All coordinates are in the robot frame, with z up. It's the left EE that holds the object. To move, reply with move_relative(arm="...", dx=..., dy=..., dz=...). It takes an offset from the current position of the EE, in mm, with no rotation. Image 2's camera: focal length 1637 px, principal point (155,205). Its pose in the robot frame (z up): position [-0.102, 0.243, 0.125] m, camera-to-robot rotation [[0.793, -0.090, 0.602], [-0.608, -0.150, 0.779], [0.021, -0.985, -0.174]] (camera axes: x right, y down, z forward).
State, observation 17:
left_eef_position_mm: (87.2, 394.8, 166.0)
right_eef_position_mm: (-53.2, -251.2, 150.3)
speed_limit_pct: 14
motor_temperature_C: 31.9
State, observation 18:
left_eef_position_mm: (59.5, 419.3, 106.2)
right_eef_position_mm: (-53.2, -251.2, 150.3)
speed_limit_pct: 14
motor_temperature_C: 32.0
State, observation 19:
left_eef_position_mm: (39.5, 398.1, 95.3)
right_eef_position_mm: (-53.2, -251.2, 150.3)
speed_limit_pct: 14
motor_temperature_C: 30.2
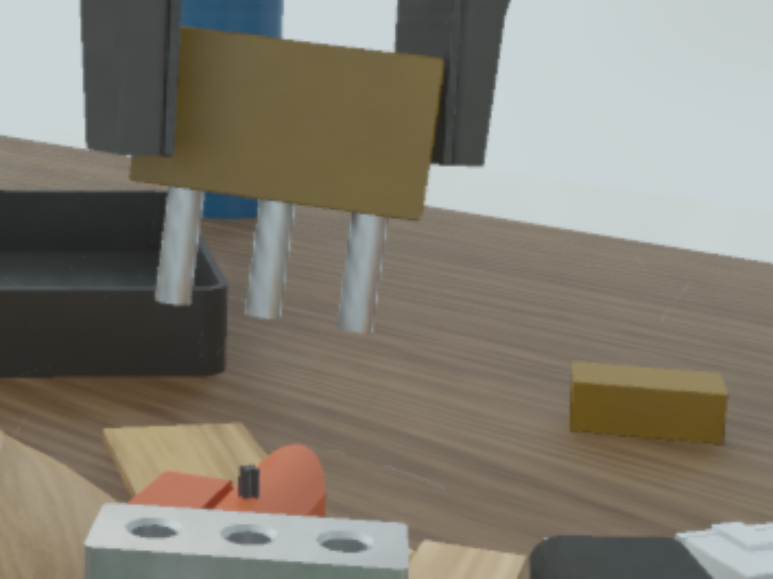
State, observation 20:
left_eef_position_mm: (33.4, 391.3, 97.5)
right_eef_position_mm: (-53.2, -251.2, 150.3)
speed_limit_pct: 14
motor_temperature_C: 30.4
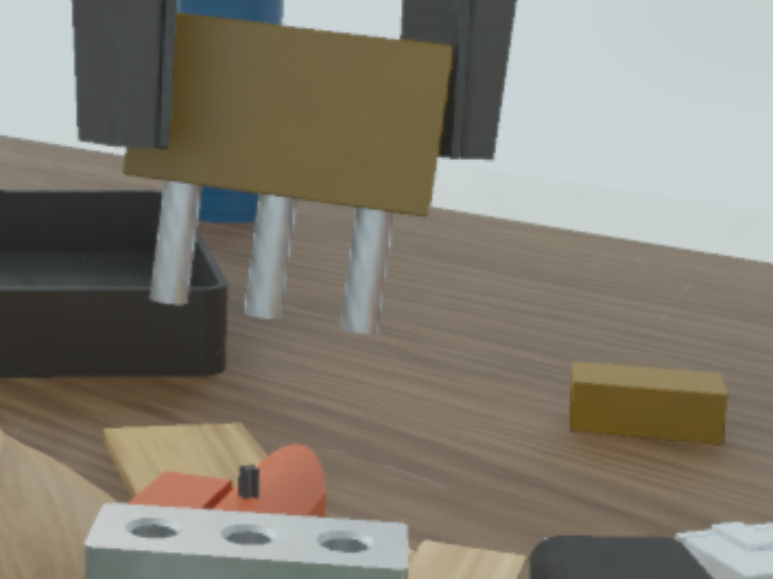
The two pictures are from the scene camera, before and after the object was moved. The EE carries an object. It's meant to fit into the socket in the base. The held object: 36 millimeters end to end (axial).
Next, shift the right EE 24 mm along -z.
move_relative(arm="right", dx=0.0, dy=0.0, dz=-24.0)
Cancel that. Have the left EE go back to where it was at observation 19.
move_relative(arm="left", dx=6.1, dy=6.8, dz=-2.2)
